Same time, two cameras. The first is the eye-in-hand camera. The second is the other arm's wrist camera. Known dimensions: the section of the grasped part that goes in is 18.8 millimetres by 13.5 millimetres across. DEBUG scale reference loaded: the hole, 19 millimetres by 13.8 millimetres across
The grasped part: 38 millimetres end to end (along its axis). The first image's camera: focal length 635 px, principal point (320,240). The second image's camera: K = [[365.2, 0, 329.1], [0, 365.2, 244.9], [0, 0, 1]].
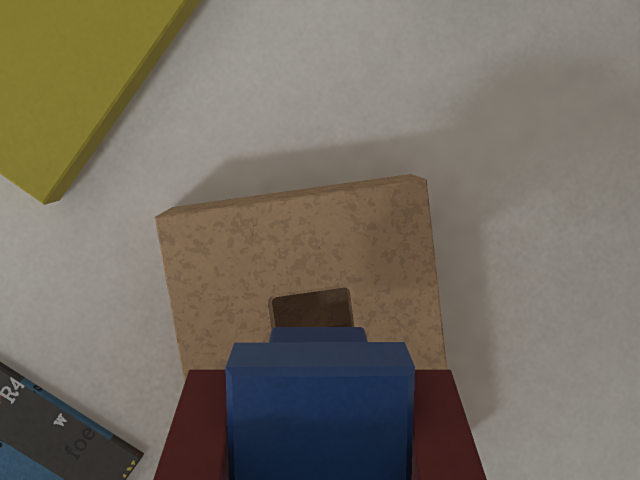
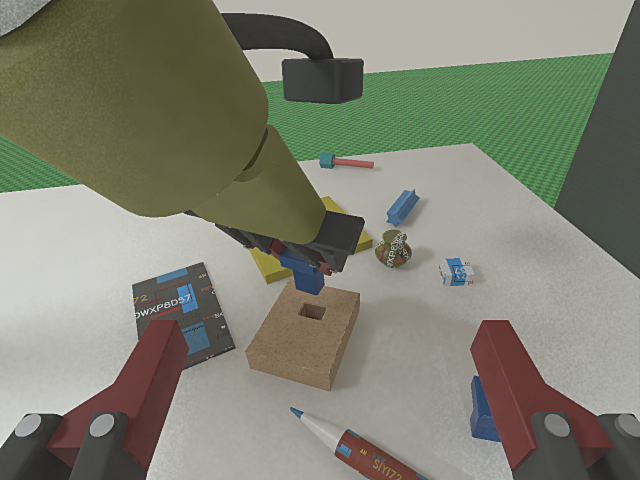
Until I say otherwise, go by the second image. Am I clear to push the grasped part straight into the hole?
No. Roll the grasped part 8° anticlockwise, as seen from its rear end. Then guide it straight in.
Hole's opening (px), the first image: (314,320)
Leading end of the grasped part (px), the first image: (318,359)
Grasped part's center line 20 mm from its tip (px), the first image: (319,402)
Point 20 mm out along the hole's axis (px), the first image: (316,347)
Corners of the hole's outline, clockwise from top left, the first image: (271,298), (349,287), (356,342), (279,353)
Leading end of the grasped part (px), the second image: (310,286)
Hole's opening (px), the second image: (312,310)
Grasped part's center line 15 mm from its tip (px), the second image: (308,271)
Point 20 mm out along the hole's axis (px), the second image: (311,293)
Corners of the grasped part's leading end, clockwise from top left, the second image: (304,277), (325,283), (317,295), (295,289)
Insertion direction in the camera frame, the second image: [0.04, 0.79, 0.61]
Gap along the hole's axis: 27.0 mm
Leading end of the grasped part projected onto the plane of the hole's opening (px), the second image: (312,310)
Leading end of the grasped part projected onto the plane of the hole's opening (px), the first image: (314,320)

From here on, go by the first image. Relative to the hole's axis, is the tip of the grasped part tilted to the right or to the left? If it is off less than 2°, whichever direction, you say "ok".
ok
